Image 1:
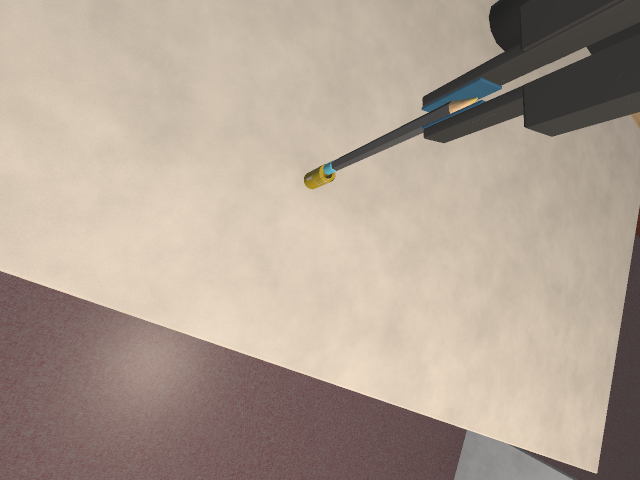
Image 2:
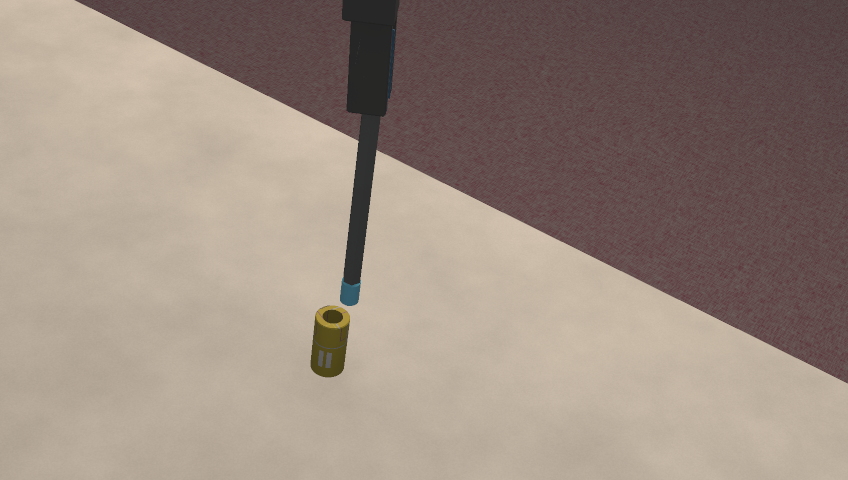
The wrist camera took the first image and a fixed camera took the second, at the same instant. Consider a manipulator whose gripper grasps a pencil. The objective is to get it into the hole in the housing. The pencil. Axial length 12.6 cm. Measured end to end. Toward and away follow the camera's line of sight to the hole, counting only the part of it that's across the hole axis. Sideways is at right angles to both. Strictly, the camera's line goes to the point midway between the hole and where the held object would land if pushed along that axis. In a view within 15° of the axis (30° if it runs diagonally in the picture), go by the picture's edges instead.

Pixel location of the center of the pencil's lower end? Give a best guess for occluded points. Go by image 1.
[327, 169]

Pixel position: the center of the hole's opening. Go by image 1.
[327, 173]

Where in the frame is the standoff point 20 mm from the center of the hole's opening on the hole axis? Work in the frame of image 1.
[340, 166]

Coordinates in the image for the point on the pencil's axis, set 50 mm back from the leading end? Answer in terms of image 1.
[366, 151]

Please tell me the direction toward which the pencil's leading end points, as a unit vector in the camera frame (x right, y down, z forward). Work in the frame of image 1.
[-0.47, 0.03, 0.88]

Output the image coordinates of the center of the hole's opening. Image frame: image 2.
[332, 316]

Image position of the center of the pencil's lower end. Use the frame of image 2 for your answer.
[349, 301]

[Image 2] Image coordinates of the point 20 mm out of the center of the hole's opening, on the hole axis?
[336, 282]

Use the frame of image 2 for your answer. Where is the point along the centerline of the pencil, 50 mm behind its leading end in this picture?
[359, 209]

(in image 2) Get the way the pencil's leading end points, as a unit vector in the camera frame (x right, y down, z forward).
[-0.13, 0.77, 0.62]

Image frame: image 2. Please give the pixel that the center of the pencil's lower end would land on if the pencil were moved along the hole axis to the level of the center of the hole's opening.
[346, 318]

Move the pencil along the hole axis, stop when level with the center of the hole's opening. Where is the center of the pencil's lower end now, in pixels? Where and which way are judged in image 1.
[321, 172]

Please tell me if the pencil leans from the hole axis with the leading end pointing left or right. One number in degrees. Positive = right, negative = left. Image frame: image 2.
0

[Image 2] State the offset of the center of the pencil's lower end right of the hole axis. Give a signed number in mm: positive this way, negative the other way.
+6

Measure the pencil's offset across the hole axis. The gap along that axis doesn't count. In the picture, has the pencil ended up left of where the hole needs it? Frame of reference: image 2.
No
